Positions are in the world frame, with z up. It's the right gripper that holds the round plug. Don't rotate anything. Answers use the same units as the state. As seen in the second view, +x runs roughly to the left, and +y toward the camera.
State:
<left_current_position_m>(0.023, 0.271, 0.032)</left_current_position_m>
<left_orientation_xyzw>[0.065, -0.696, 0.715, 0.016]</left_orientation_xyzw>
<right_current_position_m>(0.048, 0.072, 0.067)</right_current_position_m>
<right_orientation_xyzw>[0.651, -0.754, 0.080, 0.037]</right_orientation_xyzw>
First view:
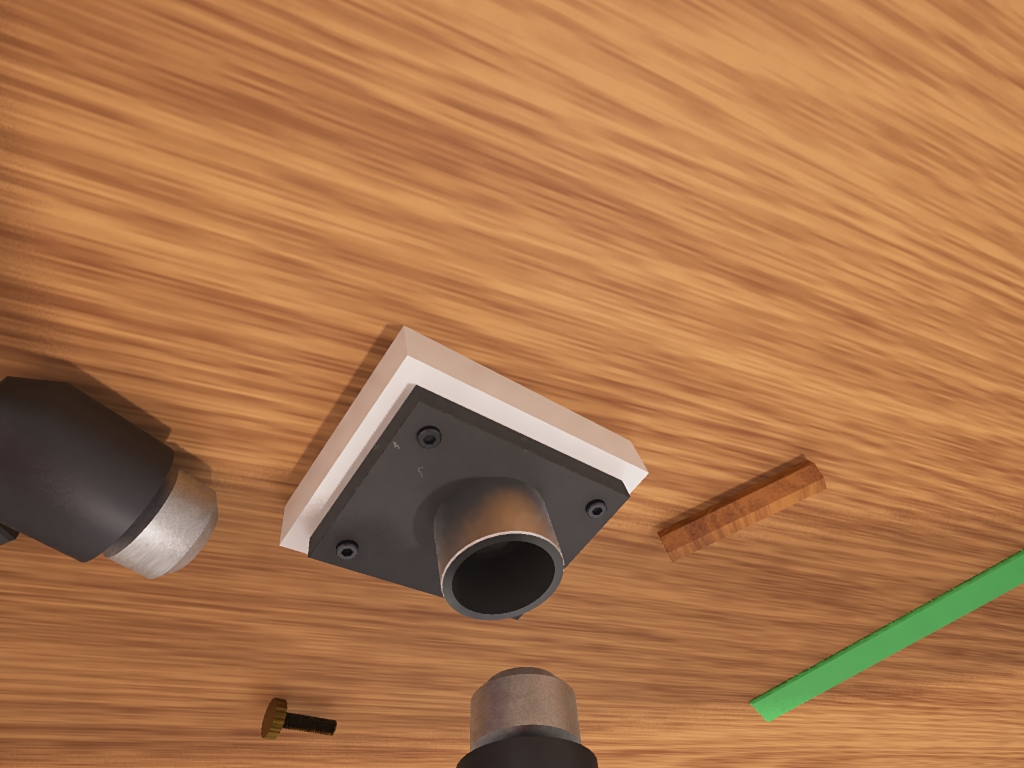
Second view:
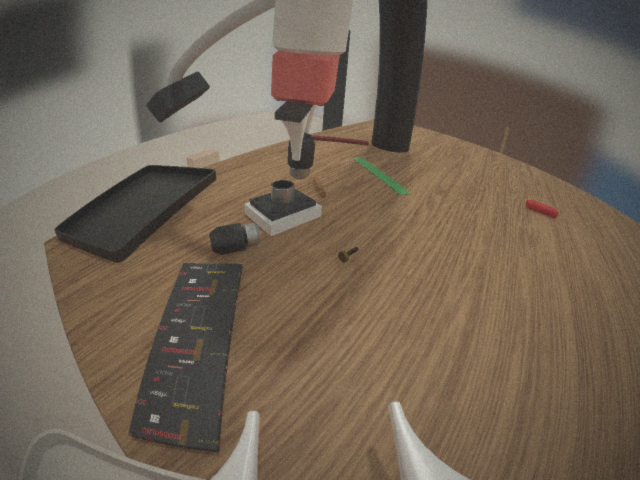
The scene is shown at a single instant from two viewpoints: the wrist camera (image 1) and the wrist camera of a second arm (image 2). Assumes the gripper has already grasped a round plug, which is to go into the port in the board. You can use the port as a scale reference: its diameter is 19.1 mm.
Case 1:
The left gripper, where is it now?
(0.023, 0.271, 0.032)

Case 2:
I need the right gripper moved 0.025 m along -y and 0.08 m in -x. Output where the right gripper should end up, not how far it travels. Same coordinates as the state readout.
(-0.032, 0.047, 0.067)
